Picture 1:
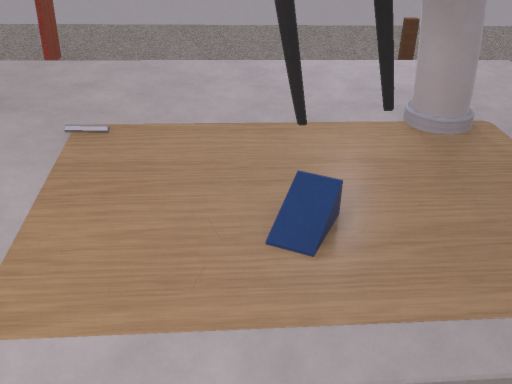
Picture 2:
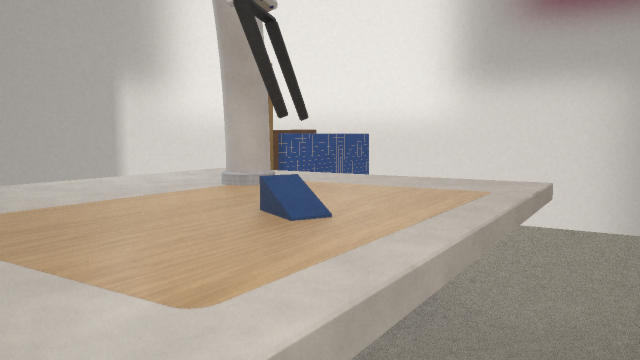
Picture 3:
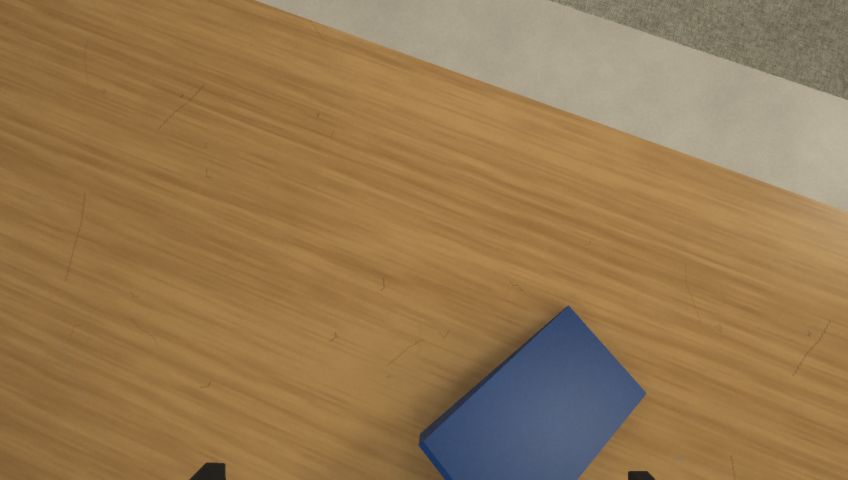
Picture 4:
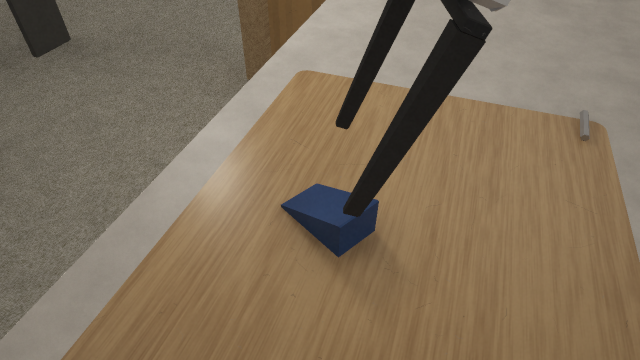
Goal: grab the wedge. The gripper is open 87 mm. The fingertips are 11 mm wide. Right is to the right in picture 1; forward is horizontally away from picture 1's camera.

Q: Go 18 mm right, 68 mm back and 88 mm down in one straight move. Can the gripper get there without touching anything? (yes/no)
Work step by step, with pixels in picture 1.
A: Path of the gripper's tip: [347, 117] to [369, 245]
Height above the table: 98 mm to 11 mm
Nothing is in the way.
Answer: yes
